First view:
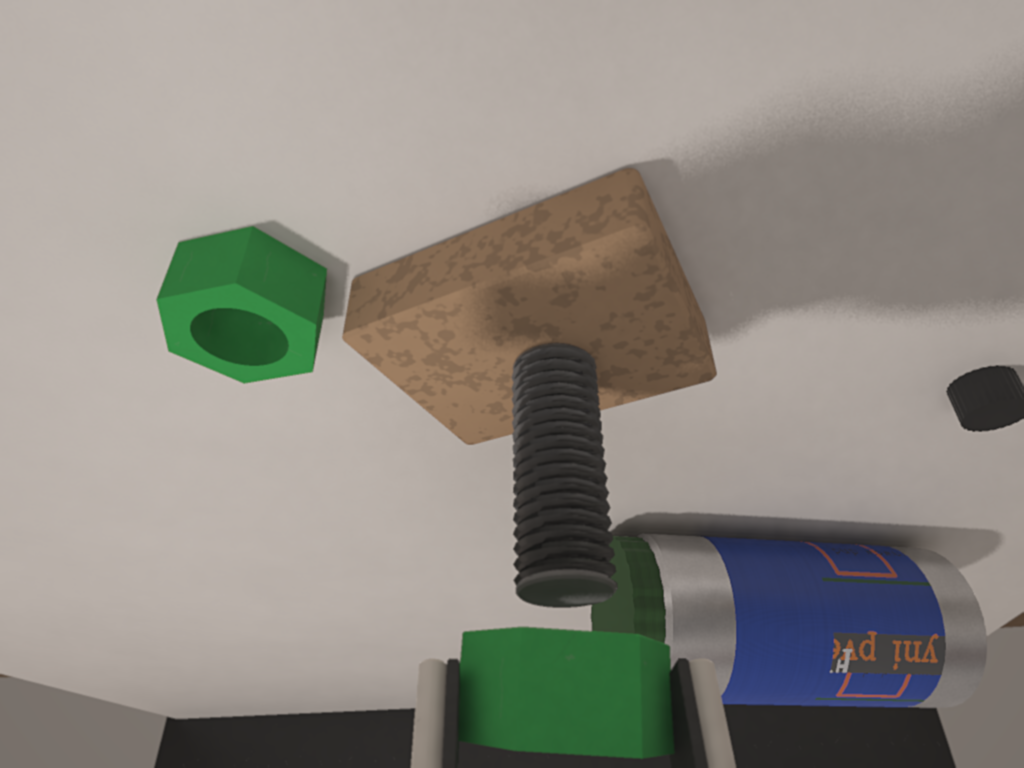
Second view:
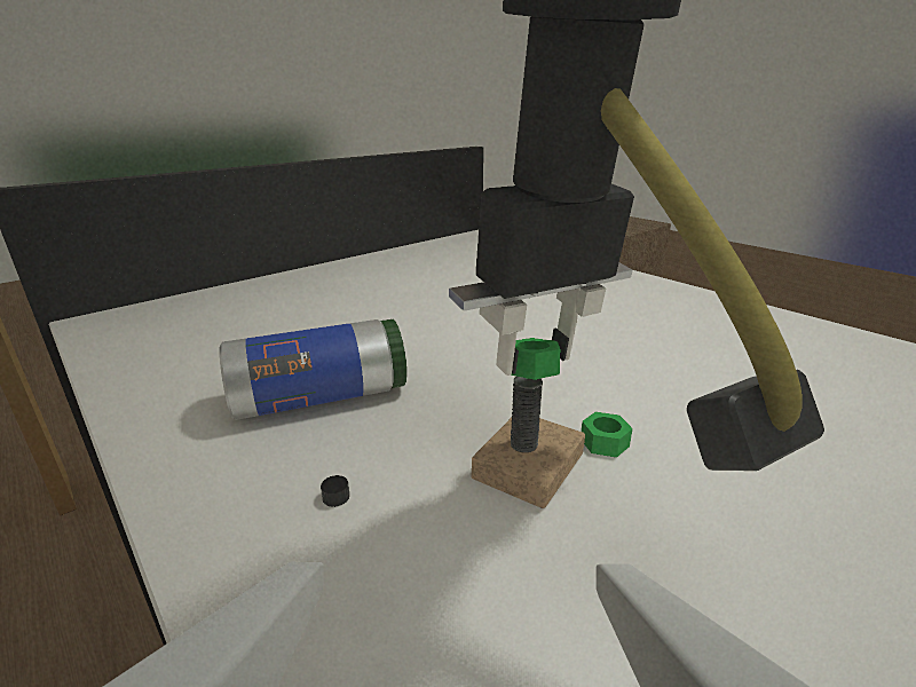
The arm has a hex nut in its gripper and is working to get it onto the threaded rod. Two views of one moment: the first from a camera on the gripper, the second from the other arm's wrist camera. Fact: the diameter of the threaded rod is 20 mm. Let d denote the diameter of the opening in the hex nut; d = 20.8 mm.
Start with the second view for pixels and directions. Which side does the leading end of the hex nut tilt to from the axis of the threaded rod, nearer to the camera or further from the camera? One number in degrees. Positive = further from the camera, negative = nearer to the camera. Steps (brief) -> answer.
If it were straight, the hex nut would be seen about 61° from end-on
It's seen about 71° from end-on
Its tail end leans 71 - 61 = 10° further from the camera, so its leading end points nearer to the camera
Answer: -10

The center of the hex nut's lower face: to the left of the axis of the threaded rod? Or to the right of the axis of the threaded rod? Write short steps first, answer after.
Leading end at [533, 370], threaded rod at [528, 379]
Gap along the axis ≈ 8.9 mm
Pushed straight on, it lands at [532, 382]
Its miss has a component of 4.4 px to the right
Scale that way ≈ 1.53 px/mm
Offset = 4.4 / 1.53 = 2.9 mm
Answer: Right

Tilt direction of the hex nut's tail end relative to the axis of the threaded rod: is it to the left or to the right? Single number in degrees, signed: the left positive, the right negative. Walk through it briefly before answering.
Leading end at [533, 370]
10 mm back along its center line: [533, 355]
If it were straight, that would be at [534, 356]
The difference has a component of 0.8 px to the left
At about 1.57 px/mm, that's 0.8 / 1.57 = 0.5 mm
Its tail end leans asin(0.5 / 10) = 3° that way, so its leading end points to the right
Answer: 3

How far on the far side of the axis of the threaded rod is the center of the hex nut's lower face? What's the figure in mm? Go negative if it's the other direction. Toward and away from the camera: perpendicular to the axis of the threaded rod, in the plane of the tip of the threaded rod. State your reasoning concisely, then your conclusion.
The second view: leading end at [533, 370], threaded rod at [528, 379]
The first view: leading end at [566, 637], threaded rod at [566, 594]
Let g be the gap along the axis, d the offset away from the second view's camera, and s the offset to the right in the second view
s ≈ 2.9 mm
In the second view it looks 6.4 mm out along the axis: 0.87 g + 0.49 d = 6.4
In the first view it looks -0.3 mm across the axis (right is positive): -0.68 d - 0.73 s = -0.3
Solving: g = 8.9 mm, d = -2.7 mm
Answer: -2.7
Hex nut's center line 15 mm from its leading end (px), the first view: [564, 733]
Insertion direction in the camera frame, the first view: [-0.01, -0.82, 0.57]
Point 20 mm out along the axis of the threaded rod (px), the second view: [529, 353]
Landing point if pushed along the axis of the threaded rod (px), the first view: [564, 587]
